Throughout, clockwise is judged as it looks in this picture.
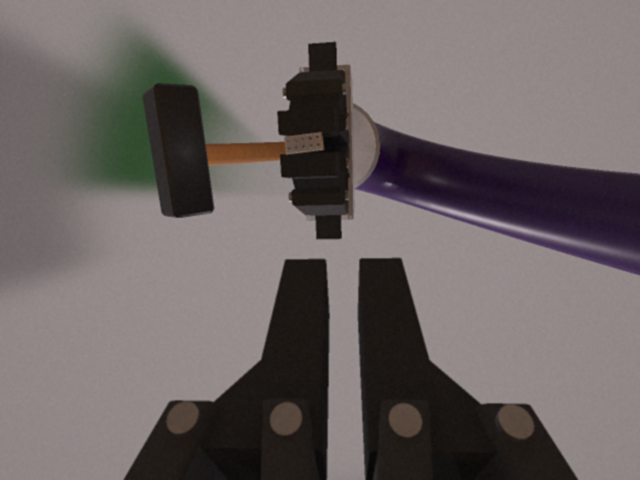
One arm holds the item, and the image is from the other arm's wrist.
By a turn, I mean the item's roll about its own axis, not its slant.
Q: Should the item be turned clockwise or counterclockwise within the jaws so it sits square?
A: Clockwise
